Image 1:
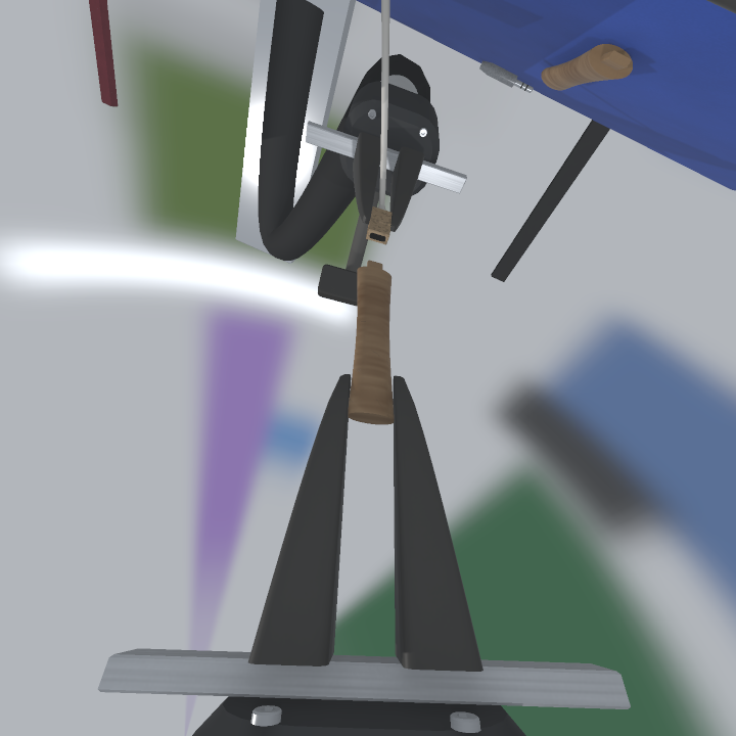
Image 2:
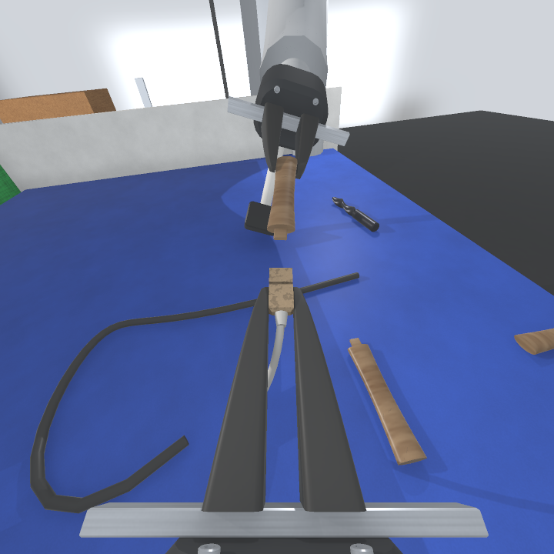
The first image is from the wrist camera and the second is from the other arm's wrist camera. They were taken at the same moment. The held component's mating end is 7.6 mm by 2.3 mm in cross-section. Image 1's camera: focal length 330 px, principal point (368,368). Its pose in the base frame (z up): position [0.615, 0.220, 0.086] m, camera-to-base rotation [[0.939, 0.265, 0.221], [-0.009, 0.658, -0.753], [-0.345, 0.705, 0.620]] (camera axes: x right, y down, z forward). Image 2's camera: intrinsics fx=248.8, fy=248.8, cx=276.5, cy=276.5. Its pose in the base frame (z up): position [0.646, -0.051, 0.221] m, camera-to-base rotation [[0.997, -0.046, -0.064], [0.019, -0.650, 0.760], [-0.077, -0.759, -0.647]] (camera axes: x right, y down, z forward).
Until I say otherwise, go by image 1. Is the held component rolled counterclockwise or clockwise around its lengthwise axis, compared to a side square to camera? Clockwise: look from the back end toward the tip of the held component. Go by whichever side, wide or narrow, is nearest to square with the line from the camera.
clockwise
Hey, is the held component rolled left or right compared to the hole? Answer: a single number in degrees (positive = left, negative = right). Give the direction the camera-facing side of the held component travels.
-2
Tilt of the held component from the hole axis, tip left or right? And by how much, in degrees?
left, 4°
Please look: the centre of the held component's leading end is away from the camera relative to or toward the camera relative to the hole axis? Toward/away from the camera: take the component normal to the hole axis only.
toward
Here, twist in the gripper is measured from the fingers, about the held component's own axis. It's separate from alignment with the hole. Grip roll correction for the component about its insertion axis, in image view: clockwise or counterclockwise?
counterclockwise
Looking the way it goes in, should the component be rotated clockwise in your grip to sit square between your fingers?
No
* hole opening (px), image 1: (377,237)
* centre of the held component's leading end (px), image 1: (374,263)
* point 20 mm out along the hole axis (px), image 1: (374,261)
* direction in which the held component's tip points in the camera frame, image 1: [0.03, -0.82, 0.57]
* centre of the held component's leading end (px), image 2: (280,238)
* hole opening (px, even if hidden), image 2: (280,270)
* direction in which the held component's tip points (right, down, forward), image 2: [-0.07, 0.81, -0.58]
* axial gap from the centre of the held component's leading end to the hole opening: 24.0 mm
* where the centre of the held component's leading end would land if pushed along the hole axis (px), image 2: (280,272)
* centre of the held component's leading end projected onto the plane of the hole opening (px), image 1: (378,234)
